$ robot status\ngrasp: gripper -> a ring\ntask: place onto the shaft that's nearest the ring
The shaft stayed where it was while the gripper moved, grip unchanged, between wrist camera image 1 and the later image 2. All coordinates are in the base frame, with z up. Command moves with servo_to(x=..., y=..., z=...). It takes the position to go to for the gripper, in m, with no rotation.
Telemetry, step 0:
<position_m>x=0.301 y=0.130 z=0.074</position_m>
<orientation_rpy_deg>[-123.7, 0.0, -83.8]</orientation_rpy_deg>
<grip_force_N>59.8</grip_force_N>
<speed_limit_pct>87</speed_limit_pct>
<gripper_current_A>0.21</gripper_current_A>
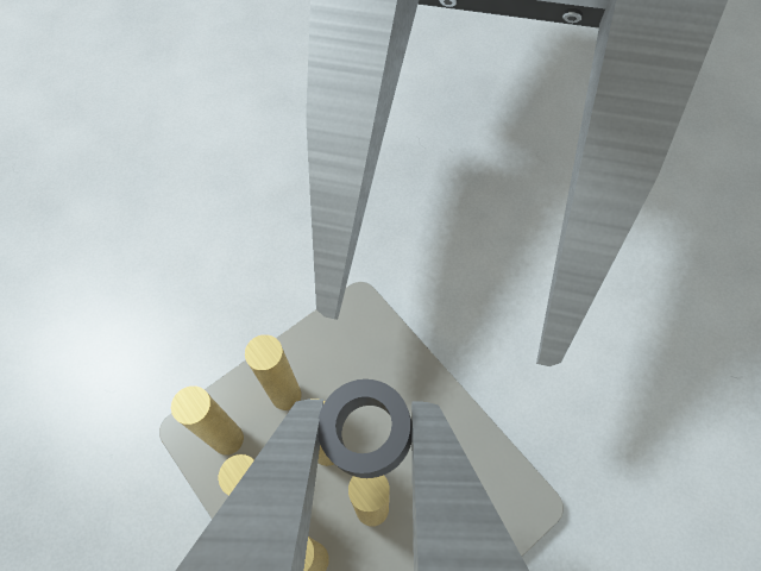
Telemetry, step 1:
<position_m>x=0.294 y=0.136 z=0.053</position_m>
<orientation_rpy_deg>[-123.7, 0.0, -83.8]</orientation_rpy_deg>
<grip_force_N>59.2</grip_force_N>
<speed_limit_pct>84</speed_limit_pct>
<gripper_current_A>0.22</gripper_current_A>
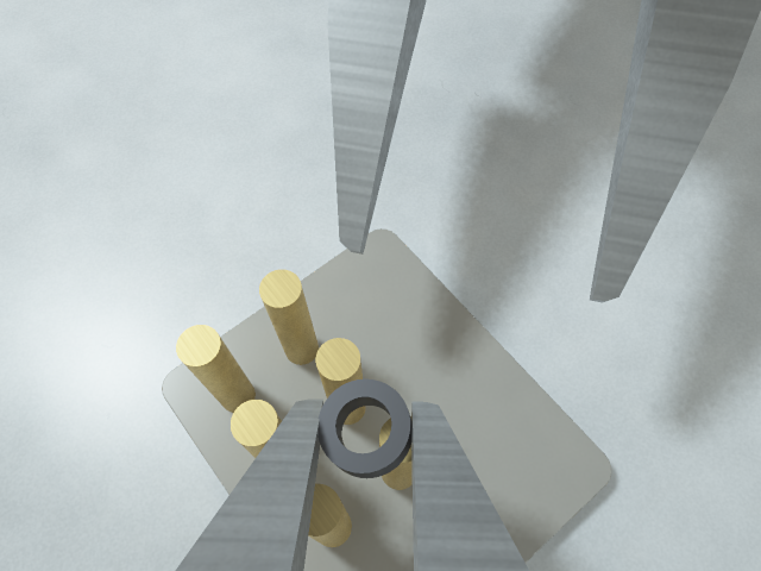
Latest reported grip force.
59.2 N
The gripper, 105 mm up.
servo_to(x=0.294, y=0.136, z=0.158)
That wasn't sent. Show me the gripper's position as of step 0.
x=0.301 y=0.130 z=0.074
